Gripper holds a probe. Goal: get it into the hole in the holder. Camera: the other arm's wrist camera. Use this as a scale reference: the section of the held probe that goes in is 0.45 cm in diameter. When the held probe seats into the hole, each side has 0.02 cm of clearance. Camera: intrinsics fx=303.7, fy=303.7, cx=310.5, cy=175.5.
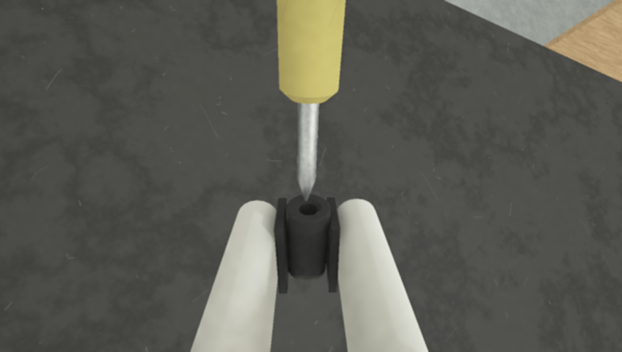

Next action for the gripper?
Shift the probe 0.7 mm right and 2.3 mm toward the camera. Then guide it straight in.
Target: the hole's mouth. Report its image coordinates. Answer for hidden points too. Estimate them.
(308, 206)
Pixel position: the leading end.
(305, 200)
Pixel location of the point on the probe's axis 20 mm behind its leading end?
(307, 131)
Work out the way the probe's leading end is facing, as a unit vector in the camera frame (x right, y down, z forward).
[-0.03, 0.83, 0.56]
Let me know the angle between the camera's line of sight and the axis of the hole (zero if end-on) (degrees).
50.5
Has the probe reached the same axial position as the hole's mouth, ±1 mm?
yes
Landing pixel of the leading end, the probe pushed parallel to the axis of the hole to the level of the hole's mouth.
(305, 200)
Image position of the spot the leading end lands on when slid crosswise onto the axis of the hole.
(308, 206)
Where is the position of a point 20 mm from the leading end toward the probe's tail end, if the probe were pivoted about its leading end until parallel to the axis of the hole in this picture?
(307, 131)
